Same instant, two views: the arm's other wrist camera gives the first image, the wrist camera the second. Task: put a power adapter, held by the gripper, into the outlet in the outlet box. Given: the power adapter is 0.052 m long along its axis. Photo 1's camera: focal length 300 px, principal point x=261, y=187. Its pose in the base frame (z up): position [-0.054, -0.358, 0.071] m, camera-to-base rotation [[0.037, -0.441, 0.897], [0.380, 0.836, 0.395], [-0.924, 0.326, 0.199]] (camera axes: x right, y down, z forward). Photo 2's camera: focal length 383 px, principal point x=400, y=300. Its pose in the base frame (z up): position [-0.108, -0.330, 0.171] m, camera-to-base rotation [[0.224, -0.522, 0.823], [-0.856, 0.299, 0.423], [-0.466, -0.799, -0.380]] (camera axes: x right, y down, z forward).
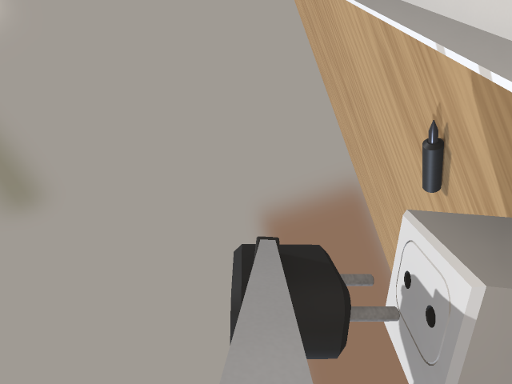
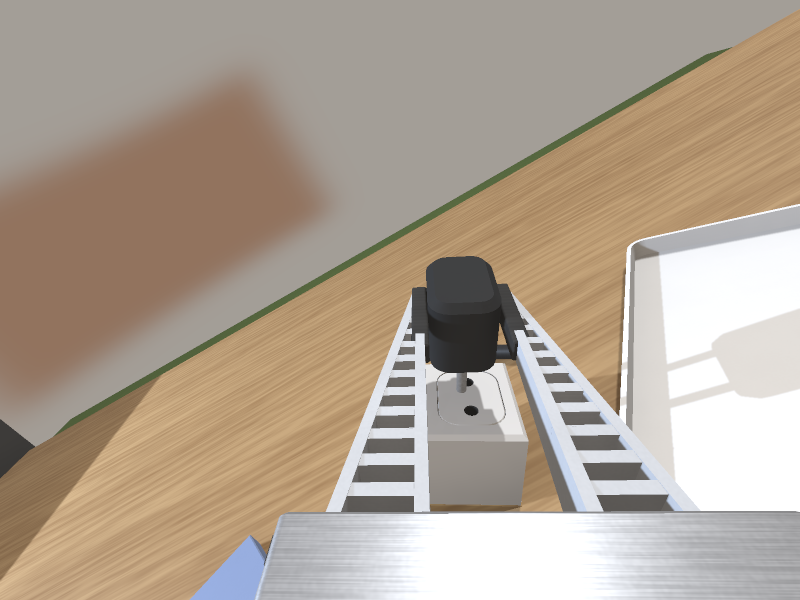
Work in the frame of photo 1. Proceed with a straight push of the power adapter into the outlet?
No. Swing the power adapter's rear end 5° toward the top of the picture and 8° away from the viewer, pivoting on its tip. Shift the power adapter 0.8 mm toward the top of the picture and 6.2 mm toward the viewer. Then guide it straight in.
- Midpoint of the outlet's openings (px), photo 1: x=417, y=296
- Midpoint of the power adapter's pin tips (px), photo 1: x=383, y=295
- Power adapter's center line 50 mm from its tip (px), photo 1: x=239, y=295
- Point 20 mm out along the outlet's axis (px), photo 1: x=355, y=289
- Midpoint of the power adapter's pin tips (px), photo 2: x=459, y=373
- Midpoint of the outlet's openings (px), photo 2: x=469, y=395
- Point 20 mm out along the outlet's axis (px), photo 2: x=469, y=359
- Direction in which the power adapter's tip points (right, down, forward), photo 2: [0.08, 0.80, 0.59]
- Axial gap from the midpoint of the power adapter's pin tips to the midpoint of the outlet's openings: 8.9 mm
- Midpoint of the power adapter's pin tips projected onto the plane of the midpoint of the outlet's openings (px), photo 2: x=459, y=388
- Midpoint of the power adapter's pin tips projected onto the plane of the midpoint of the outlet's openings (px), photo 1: x=410, y=298
